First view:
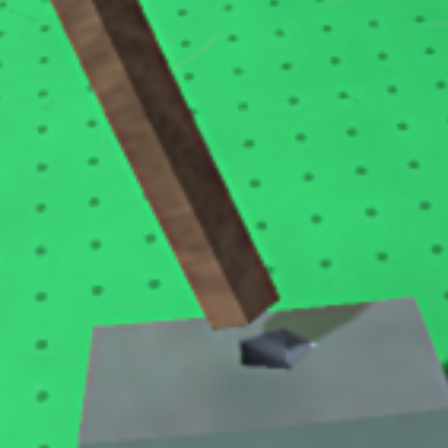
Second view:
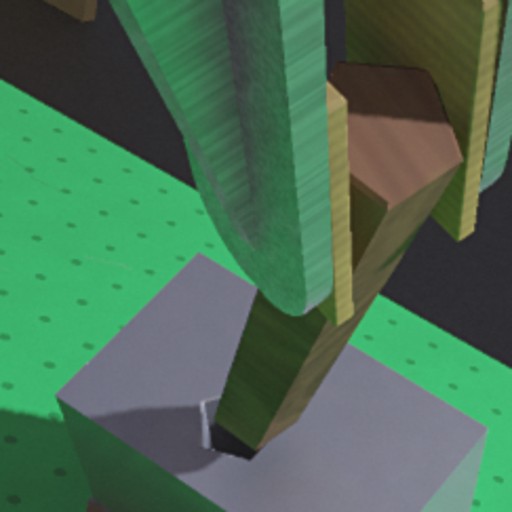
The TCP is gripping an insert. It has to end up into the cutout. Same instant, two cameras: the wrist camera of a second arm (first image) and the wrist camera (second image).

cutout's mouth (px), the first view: (274,349)
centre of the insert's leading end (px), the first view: (246,311)
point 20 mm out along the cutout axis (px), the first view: (266,258)
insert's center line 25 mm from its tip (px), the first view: (190,197)
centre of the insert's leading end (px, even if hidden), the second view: (254,408)
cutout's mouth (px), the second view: (237,423)
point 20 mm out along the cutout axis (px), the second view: (228,356)
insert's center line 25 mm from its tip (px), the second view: (274,365)
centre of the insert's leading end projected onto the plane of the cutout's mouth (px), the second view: (258,436)
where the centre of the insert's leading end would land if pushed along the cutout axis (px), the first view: (250,351)

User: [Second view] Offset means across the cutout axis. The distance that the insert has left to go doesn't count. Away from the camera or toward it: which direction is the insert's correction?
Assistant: Away from the camera.

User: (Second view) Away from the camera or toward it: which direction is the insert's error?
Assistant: Toward the camera.

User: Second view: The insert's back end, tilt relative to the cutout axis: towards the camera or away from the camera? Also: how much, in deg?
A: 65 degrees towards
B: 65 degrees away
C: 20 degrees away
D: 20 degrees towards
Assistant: D

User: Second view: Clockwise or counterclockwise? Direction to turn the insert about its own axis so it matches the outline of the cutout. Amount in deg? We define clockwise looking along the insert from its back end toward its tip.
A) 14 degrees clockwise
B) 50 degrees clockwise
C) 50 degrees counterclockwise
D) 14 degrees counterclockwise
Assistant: D

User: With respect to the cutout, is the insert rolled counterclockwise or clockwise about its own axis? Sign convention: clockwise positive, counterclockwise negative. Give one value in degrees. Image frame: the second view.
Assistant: 14

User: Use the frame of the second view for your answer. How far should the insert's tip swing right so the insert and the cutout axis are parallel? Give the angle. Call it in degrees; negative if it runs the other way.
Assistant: 8

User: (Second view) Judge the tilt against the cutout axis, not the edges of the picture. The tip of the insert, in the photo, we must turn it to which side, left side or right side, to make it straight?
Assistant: right

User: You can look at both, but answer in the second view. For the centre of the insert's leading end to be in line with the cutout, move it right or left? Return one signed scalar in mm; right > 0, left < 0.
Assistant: -3.3

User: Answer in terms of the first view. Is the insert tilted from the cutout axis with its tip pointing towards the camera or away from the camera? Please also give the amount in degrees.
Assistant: 8 degrees towards

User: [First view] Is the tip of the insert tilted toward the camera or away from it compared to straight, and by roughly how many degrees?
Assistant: Toward the camera, 8°
